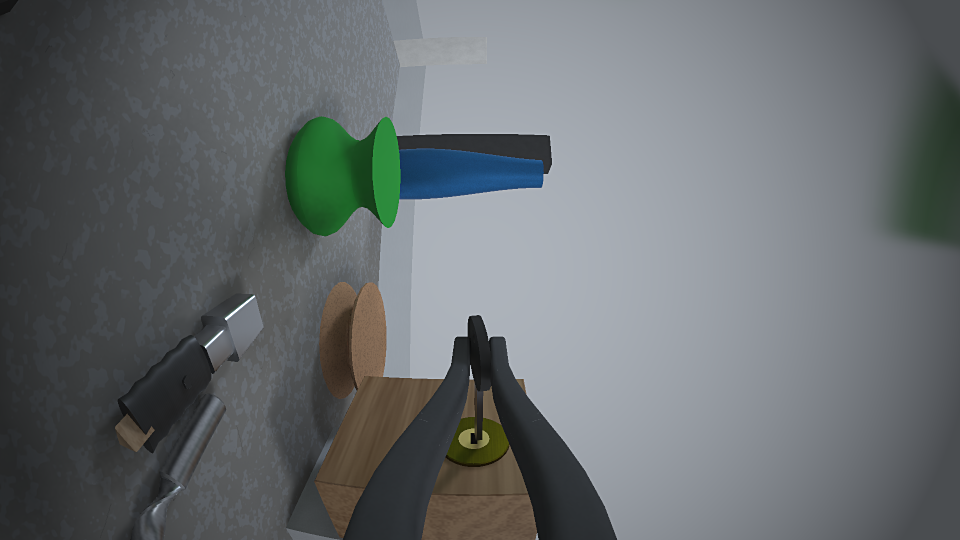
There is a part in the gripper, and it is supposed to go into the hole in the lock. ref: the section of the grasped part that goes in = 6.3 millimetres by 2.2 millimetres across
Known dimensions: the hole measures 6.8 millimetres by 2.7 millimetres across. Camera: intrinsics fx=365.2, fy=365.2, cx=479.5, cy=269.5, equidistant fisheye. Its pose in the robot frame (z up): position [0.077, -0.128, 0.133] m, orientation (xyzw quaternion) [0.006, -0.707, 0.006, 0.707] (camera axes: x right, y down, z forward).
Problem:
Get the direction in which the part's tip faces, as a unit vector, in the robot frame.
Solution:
[-0.46, 0.89, -0.01]

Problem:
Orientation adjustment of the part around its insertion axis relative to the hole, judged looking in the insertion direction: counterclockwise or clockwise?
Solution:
clockwise

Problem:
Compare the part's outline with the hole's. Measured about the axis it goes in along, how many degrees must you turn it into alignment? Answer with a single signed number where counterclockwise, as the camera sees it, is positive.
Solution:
-11 degrees

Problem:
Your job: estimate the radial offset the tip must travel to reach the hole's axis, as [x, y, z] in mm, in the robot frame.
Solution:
[-0.3, -0.1, -1.6]

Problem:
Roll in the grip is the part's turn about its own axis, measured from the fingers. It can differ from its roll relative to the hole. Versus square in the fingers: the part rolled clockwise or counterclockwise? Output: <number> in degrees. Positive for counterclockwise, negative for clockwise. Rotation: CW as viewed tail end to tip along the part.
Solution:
11

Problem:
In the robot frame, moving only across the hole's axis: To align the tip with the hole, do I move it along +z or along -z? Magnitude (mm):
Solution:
-z, 1.6 mm

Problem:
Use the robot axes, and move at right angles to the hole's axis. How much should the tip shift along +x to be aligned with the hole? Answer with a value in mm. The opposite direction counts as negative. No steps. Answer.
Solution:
-0.3

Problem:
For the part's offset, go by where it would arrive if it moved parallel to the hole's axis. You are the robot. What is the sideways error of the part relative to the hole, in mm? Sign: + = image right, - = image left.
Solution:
+1.6 mm

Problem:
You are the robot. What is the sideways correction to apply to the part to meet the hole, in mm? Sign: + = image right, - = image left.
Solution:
-1.6 mm

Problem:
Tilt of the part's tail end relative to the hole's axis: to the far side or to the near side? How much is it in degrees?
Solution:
near side, 10 degrees

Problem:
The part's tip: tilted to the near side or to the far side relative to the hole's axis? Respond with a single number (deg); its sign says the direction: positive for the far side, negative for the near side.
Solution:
10

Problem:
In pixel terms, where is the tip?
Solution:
[478, 438]

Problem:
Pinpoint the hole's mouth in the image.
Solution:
[473, 438]

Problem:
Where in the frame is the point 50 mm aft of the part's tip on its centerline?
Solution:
[478, 341]

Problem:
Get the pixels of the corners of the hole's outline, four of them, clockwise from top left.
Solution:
[470, 432], [477, 432], [477, 444], [470, 444]

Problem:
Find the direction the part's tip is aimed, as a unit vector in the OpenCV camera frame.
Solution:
[-0.01, 0.89, 0.45]

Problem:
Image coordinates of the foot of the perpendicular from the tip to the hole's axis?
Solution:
[473, 437]
